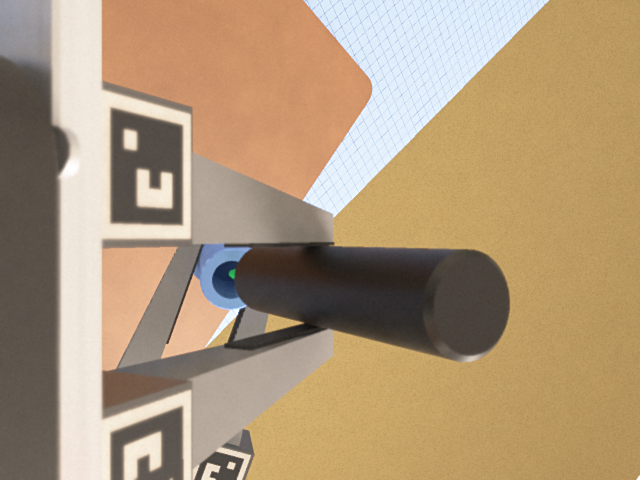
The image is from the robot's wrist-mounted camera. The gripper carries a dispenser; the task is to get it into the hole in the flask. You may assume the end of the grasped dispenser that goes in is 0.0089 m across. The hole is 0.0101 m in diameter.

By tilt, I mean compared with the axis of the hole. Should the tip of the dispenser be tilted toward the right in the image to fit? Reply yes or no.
yes

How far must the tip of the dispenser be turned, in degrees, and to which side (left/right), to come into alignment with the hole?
18 degrees, right

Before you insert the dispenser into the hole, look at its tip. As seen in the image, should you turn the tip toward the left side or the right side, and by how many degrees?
The right side, 18 degrees

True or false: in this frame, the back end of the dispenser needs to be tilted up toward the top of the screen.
False

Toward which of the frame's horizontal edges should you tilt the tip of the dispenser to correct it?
Toward the top edge

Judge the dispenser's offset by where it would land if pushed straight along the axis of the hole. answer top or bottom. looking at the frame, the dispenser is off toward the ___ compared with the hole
top

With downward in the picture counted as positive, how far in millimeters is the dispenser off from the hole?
-2 mm

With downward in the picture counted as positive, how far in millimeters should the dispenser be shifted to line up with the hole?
+2 mm
